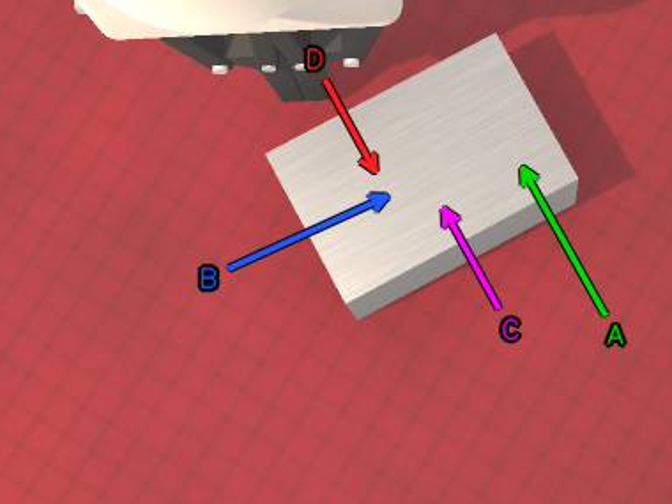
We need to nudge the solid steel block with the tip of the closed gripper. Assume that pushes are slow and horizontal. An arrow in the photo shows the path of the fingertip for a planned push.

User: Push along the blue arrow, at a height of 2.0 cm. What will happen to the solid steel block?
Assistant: It slides along with almost no turn.

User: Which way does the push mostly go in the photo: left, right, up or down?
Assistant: right
